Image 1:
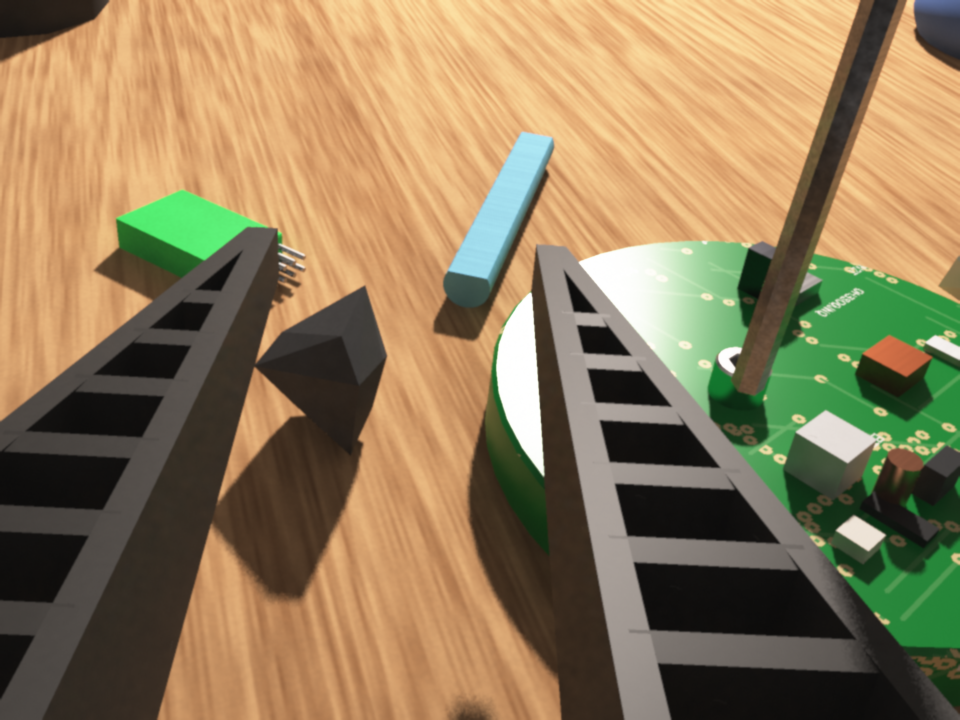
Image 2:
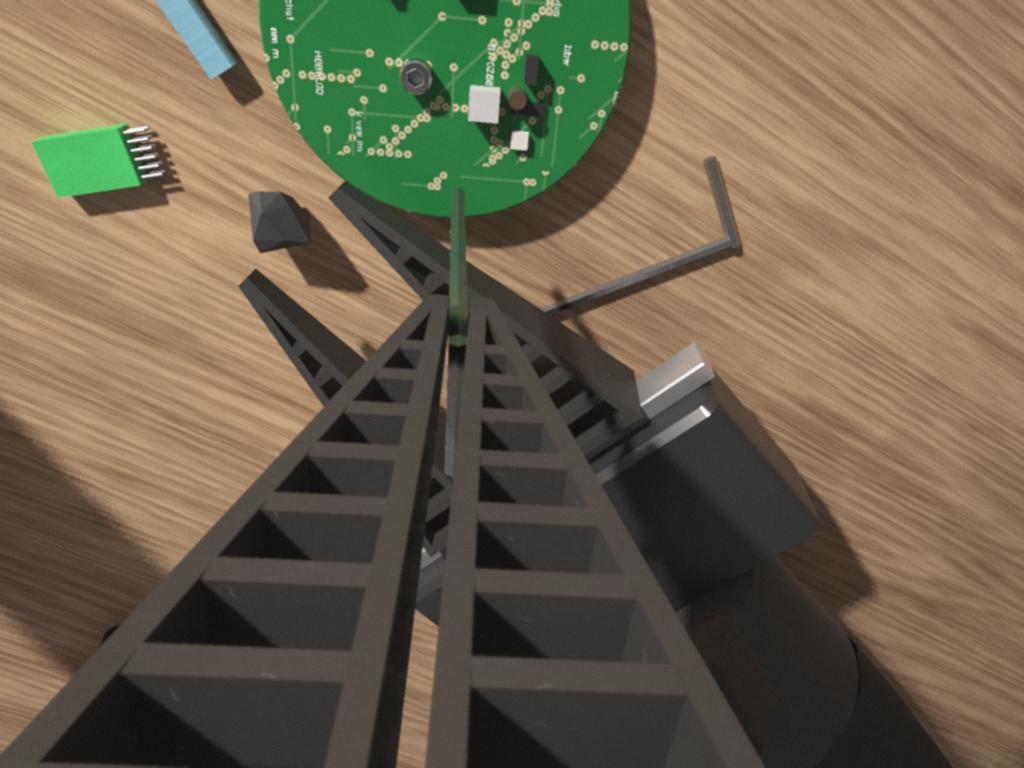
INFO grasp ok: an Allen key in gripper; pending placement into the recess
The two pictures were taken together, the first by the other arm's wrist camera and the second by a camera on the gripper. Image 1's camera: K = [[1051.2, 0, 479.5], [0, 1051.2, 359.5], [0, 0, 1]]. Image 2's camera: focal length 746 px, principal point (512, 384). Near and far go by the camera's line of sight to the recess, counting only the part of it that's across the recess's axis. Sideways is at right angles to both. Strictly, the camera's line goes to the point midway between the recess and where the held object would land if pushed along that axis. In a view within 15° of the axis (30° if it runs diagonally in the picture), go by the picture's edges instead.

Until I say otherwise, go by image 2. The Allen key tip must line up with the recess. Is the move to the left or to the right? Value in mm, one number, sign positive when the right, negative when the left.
-10.9
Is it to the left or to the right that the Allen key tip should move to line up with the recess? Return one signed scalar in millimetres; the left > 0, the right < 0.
+10.9
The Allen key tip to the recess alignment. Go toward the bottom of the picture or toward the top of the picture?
up
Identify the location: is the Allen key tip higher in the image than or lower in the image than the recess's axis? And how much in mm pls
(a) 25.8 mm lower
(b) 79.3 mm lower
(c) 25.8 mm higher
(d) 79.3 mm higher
a
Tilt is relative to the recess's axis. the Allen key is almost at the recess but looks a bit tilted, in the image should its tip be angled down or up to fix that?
its tip should be angled down.
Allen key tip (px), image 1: (746, 386)
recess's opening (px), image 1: (744, 362)
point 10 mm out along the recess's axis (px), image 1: (761, 304)
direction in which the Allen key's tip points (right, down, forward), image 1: [-0.11, 0.77, 0.62]
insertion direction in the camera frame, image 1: [-0.10, 0.81, 0.57]
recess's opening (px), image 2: (415, 78)
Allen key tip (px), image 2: (458, 194)
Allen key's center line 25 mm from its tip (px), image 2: (458, 231)
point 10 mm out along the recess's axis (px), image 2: (411, 85)
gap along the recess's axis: 14.7 mm
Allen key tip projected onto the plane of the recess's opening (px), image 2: (460, 177)
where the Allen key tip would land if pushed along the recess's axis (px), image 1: (718, 479)
